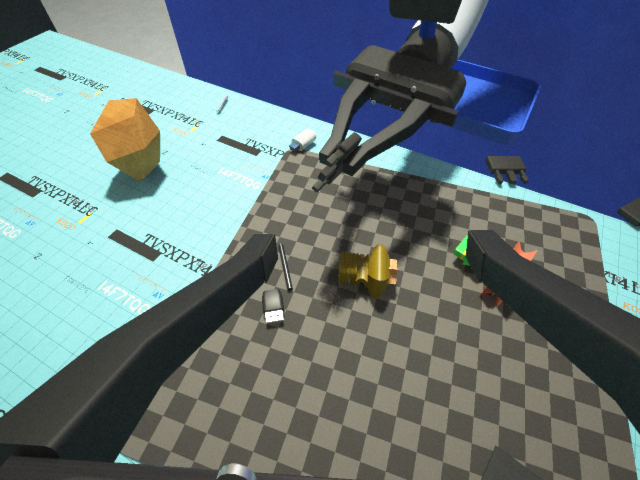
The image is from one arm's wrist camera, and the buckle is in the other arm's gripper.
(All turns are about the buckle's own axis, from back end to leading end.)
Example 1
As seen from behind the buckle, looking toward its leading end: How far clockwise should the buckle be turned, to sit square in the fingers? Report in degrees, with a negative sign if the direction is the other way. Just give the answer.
+18

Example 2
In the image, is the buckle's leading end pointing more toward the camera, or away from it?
Toward

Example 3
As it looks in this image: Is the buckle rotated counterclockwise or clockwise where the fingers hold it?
Clockwise

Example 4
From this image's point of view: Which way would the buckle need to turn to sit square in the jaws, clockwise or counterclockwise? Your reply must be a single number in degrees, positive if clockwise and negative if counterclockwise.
-18

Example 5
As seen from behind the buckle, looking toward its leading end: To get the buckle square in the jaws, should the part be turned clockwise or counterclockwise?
Clockwise
